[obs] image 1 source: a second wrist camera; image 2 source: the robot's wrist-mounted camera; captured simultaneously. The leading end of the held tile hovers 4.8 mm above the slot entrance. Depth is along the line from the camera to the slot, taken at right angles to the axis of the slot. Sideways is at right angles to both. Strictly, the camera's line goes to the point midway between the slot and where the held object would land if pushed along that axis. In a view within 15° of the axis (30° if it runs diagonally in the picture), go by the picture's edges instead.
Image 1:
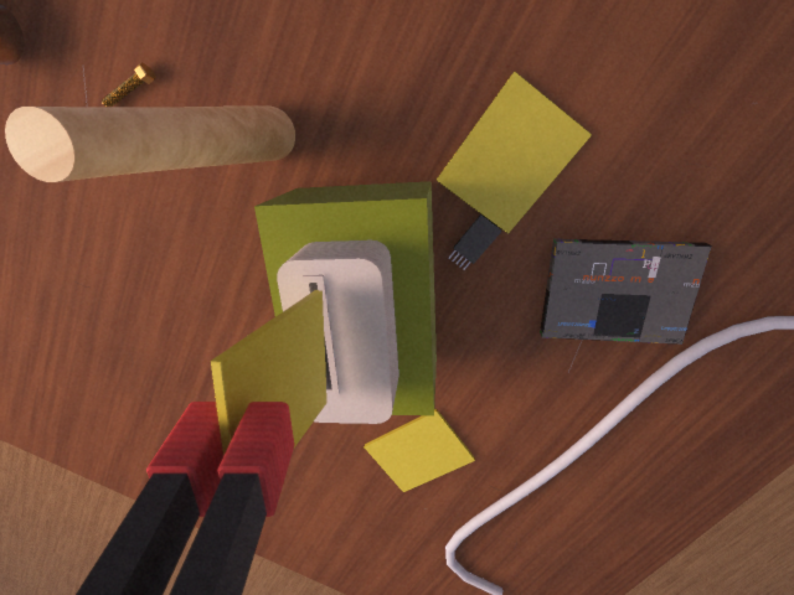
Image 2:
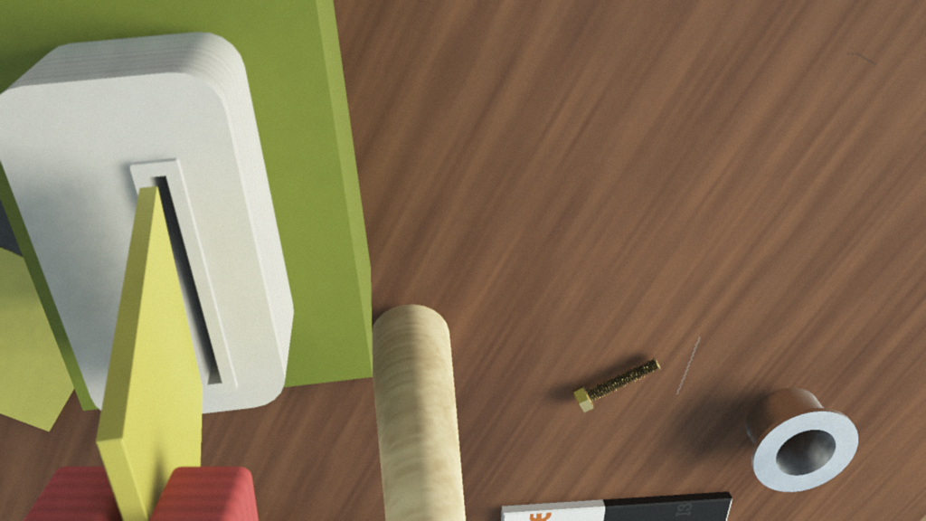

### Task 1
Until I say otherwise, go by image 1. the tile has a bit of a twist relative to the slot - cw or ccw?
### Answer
cw
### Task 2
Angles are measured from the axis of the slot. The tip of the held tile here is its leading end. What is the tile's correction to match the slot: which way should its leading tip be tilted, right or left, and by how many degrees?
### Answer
Left, 9 degrees
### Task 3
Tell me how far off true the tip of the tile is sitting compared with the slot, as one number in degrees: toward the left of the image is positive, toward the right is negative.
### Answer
-9°
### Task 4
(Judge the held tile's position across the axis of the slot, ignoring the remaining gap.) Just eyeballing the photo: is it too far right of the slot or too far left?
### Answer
It's too far right.
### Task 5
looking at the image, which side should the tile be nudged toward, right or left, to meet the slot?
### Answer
left
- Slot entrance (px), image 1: [321, 339]
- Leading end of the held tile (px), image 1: [321, 348]
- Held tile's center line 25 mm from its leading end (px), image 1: [290, 381]
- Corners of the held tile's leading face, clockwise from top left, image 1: [315, 289], [322, 290], [327, 402], [320, 401]
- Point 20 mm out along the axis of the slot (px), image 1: [304, 367]
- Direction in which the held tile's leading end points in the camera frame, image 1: [0.23, -0.30, 0.93]
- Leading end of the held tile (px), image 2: [173, 296]
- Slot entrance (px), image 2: [187, 288]
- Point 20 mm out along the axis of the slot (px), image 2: [166, 351]
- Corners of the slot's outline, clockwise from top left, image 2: [147, 177], [166, 175], [222, 383], [206, 385]
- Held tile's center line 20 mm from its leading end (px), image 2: [167, 368]
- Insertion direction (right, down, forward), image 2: [-0.11, -0.50, 0.86]
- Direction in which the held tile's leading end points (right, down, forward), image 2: [-0.23, -0.56, 0.80]
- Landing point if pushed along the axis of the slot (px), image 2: [179, 282]
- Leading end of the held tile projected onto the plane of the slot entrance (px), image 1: [324, 342]
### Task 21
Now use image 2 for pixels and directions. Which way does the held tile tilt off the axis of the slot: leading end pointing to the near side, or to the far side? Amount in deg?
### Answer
Near side, 1°
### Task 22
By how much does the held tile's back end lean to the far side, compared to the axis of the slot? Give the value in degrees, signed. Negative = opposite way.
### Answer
1
